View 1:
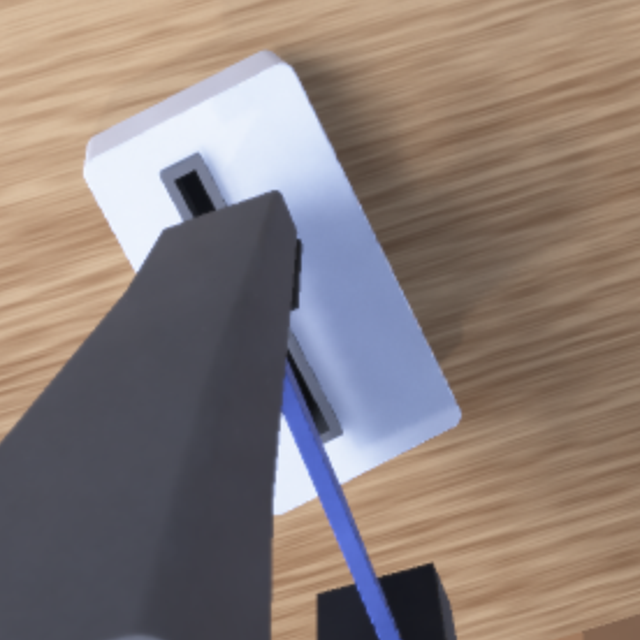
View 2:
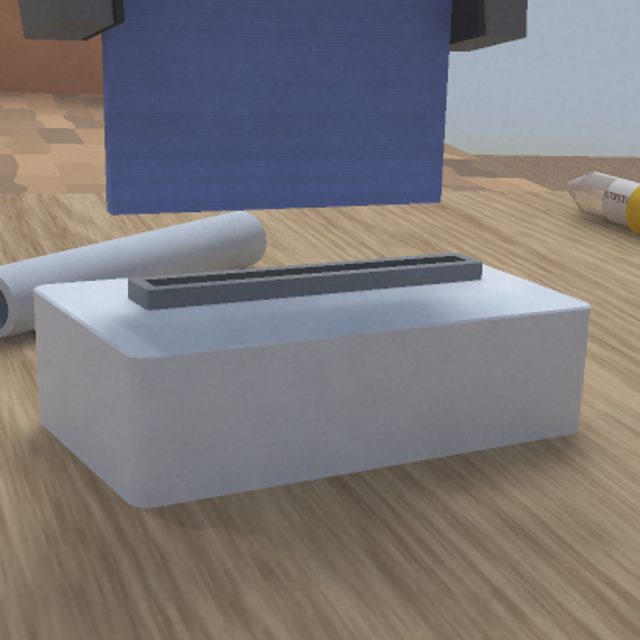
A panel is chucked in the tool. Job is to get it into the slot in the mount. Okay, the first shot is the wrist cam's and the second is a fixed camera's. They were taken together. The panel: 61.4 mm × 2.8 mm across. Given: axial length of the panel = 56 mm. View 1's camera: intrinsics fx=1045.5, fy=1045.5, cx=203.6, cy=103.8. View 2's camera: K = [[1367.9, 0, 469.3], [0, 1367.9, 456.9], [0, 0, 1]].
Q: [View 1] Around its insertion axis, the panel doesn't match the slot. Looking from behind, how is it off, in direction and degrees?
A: Clockwise by 4°

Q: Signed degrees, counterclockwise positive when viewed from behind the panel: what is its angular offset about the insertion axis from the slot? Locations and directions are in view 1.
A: -4

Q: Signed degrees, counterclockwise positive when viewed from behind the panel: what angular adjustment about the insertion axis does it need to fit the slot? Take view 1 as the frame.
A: +4

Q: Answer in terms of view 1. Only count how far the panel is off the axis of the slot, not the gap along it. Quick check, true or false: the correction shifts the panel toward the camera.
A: True

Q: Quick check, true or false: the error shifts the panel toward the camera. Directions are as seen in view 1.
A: False

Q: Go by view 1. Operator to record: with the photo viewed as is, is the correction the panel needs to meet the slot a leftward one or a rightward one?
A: Leftward
